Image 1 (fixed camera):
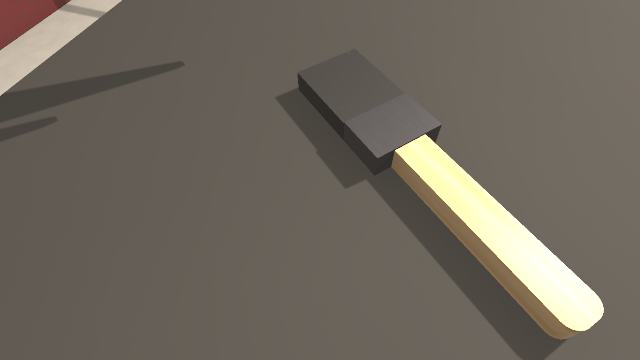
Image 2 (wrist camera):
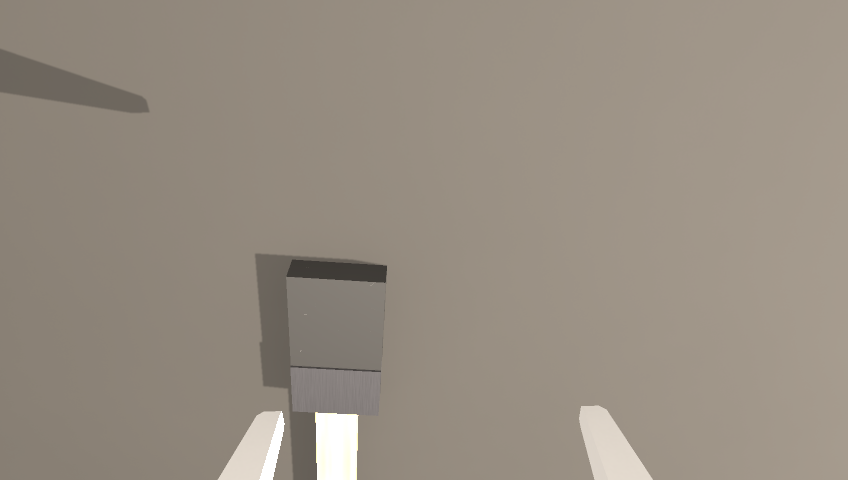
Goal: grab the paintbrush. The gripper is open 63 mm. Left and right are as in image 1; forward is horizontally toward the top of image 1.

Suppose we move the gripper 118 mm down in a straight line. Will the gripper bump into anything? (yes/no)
yes
